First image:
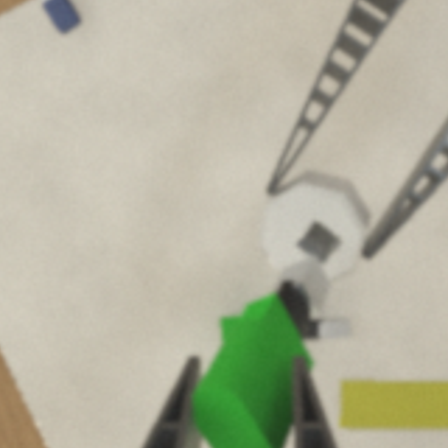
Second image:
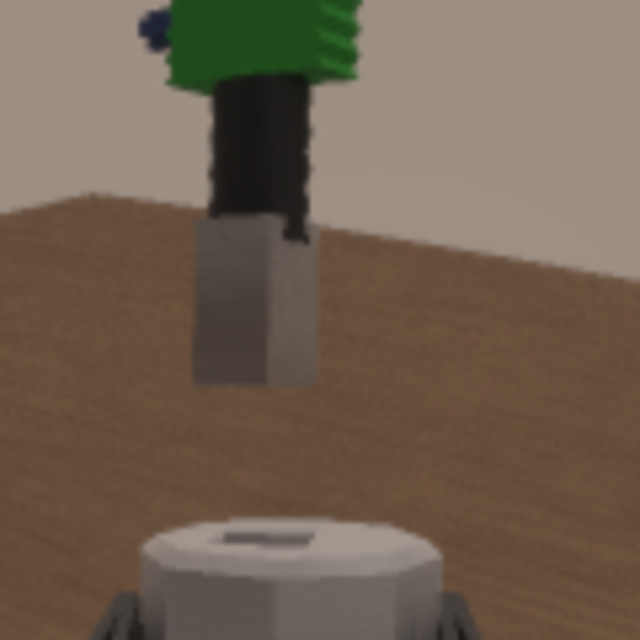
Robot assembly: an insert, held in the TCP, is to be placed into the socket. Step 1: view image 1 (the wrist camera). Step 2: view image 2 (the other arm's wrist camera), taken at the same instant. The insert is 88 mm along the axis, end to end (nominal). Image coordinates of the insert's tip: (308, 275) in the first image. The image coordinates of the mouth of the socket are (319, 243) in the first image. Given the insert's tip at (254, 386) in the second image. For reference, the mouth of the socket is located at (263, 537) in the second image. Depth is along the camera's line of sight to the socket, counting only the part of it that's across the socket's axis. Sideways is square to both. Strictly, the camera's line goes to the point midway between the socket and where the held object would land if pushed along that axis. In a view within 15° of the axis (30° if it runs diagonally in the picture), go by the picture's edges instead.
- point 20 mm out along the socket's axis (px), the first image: (310, 264)
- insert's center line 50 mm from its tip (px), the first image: (271, 353)
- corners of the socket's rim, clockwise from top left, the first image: (315, 220), (343, 240), (323, 265), (295, 245)
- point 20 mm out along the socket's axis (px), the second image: (264, 379)
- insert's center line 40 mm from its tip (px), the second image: (261, 77)
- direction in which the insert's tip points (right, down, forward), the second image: [-0.02, 1.00, 0.09]
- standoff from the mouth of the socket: 18.9 mm
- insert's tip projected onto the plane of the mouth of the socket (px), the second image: (253, 532)
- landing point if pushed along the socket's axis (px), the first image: (316, 254)
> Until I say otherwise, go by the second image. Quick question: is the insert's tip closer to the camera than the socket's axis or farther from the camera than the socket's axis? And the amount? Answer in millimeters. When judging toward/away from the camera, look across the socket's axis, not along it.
farther, 4.0 mm
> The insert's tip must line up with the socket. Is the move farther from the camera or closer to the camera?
closer
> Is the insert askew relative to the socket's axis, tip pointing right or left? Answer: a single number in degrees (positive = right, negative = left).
0
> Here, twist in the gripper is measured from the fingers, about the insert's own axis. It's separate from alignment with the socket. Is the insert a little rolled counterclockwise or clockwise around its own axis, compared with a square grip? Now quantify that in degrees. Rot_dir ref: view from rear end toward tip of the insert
counterclockwise, 28°
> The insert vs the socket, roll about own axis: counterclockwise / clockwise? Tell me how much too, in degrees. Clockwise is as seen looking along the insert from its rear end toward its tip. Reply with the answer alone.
clockwise, 27°
